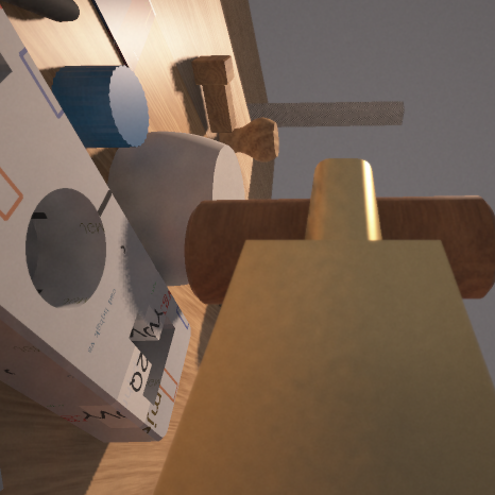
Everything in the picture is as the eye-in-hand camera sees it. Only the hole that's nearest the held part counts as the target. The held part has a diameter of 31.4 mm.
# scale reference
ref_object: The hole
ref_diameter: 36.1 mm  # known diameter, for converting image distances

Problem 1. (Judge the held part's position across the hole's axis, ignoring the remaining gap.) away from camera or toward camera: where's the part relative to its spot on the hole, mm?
away from camera, 1.3 mm
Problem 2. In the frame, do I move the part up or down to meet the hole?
up
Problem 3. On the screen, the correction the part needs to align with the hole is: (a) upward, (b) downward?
(a) upward
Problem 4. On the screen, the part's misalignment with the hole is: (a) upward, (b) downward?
(b) downward
